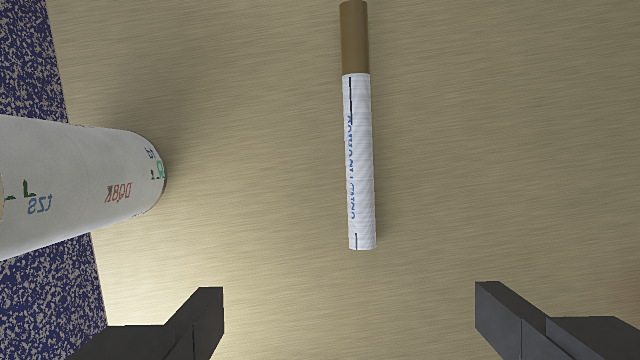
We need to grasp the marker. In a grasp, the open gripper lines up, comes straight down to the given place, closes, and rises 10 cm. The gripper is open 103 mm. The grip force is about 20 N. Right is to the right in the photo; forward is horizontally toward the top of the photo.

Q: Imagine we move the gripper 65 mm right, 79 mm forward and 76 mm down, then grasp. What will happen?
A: A finger hits the marker on the way in.
